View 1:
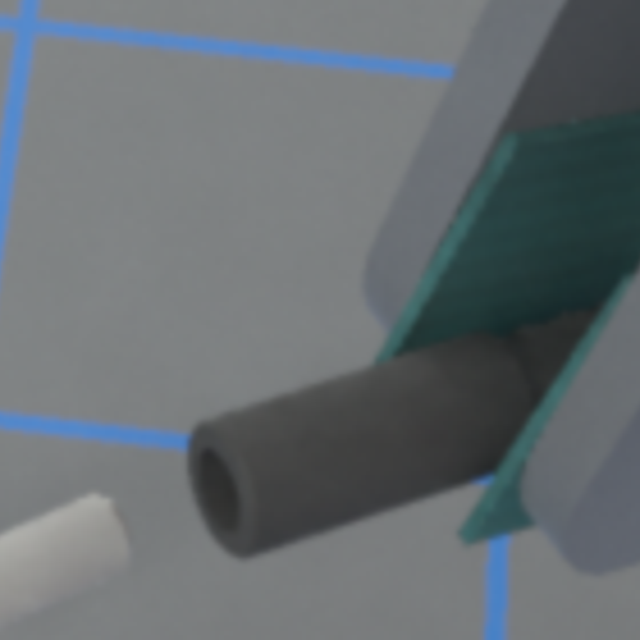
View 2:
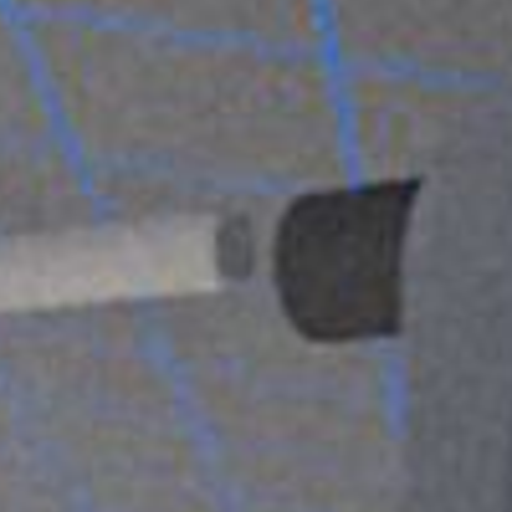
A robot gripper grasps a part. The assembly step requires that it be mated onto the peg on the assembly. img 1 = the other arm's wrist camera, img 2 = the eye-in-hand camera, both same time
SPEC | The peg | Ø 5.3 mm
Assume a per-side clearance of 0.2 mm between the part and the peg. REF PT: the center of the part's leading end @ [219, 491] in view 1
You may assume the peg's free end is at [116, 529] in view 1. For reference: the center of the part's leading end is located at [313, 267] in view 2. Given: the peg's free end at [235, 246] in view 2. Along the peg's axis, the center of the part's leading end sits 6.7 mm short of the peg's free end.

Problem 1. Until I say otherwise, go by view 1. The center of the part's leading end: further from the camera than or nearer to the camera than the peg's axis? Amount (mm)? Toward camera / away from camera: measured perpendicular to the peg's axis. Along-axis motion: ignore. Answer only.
2 mm nearer
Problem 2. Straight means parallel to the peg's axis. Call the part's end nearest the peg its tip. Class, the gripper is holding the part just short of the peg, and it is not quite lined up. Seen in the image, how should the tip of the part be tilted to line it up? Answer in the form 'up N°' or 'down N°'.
down 5.7°
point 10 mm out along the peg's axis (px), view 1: [248, 469]
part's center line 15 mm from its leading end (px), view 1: [422, 424]
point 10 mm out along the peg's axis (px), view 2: [339, 233]
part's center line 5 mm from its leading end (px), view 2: [372, 260]
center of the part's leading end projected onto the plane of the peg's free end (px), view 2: [243, 274]
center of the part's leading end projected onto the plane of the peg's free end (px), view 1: [129, 532]
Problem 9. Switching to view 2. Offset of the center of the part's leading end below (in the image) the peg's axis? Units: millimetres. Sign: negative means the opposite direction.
2
